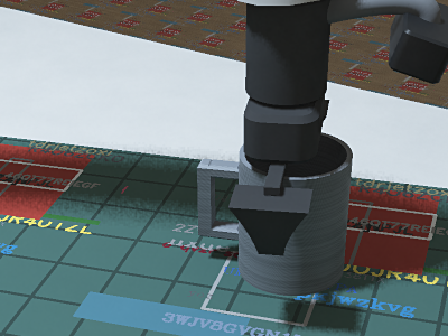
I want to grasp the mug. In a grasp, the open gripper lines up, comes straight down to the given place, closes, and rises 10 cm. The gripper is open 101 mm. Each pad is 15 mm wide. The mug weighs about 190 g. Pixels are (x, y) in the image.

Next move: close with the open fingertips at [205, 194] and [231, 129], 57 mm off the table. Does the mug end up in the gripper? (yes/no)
yes
